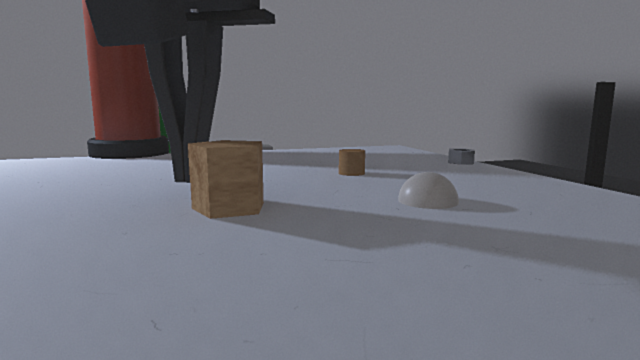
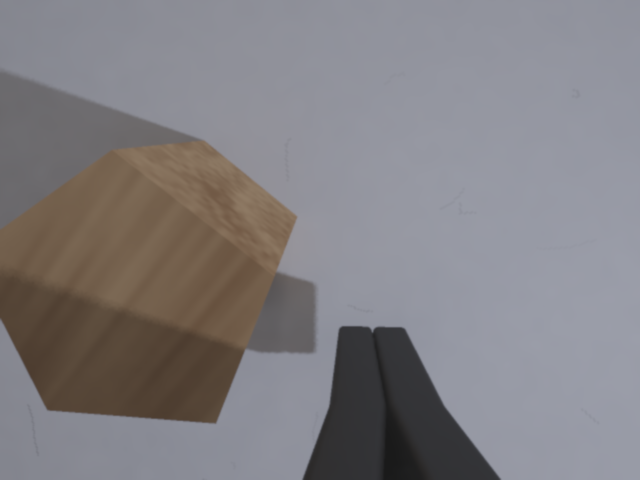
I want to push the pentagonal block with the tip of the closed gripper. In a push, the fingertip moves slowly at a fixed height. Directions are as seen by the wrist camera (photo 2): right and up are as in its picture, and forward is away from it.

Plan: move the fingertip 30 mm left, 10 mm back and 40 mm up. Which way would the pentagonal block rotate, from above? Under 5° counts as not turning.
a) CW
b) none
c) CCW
c

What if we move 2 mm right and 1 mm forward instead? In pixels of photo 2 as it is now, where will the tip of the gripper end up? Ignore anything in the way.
[377, 363]
